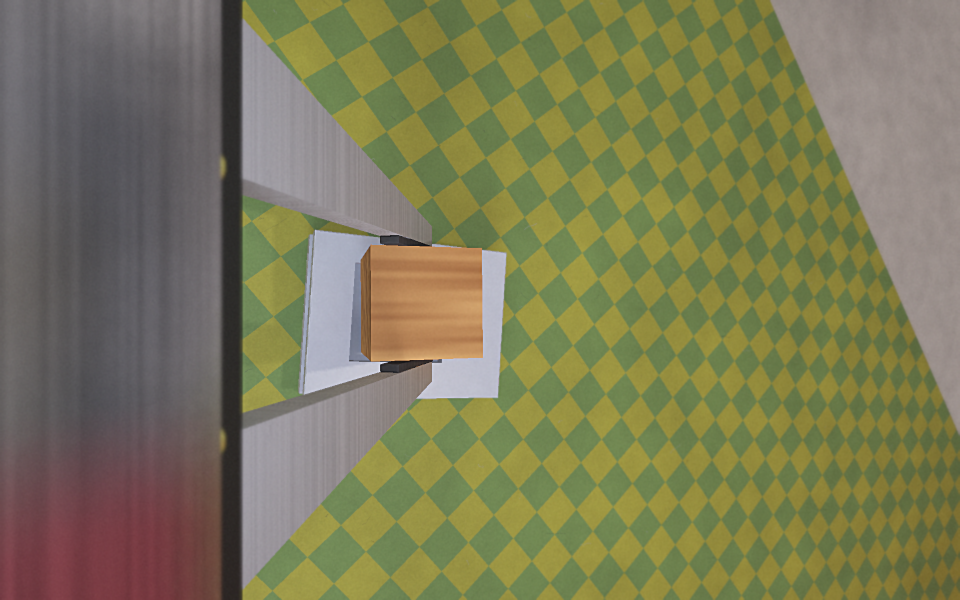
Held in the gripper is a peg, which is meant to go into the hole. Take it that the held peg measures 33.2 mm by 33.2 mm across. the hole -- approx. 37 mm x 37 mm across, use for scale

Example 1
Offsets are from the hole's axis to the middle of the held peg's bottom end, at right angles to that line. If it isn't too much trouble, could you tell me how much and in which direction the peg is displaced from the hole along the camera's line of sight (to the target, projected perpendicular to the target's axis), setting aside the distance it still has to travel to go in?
0.9 mm toward the camera

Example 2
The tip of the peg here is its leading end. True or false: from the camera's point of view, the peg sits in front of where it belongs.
True

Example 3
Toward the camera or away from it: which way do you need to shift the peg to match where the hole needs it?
Away

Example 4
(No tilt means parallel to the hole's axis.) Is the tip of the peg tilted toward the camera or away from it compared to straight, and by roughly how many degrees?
Away from the camera, 8°

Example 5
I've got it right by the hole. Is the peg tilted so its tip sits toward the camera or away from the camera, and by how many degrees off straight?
Tip away from the camera, 8°

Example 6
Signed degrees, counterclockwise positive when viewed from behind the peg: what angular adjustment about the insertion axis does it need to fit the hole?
-4

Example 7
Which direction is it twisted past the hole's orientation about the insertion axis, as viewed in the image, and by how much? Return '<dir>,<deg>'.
counterclockwise,4

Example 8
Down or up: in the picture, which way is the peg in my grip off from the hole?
up
